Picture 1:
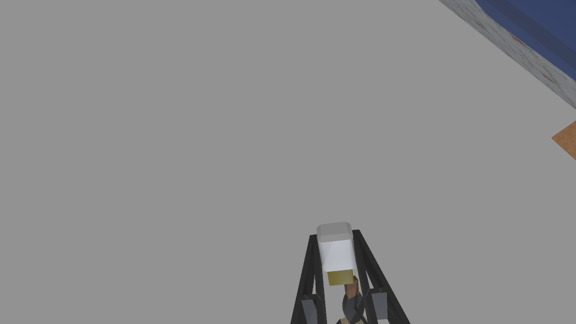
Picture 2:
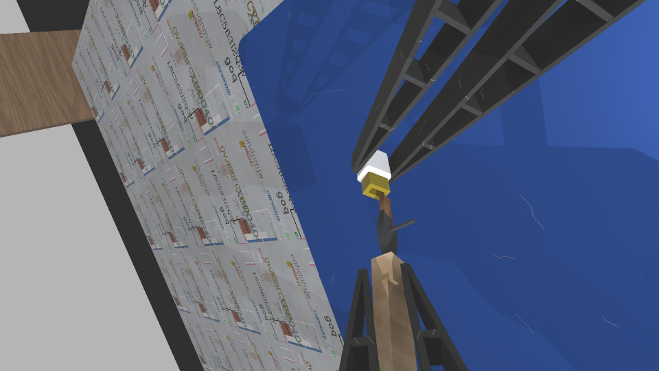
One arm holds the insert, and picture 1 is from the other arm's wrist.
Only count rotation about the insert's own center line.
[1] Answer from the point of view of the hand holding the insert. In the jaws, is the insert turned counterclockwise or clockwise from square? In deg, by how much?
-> 29° counterclockwise
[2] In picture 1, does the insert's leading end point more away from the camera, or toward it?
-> toward
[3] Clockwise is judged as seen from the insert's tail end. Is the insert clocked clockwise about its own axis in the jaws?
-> no
